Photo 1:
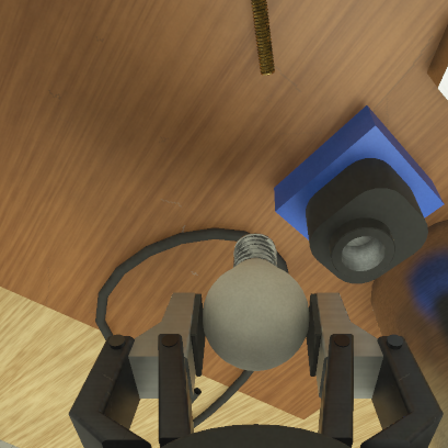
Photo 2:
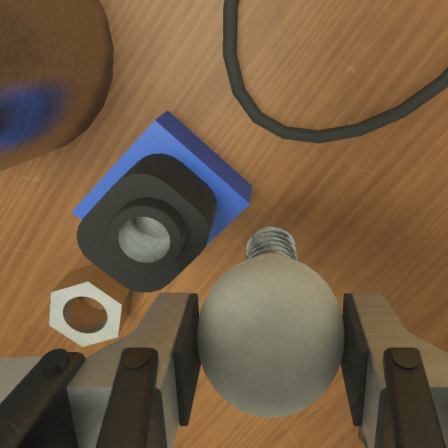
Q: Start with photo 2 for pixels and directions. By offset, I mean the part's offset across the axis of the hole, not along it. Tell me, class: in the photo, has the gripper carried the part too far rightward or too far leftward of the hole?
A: It has carried it too far rightward.
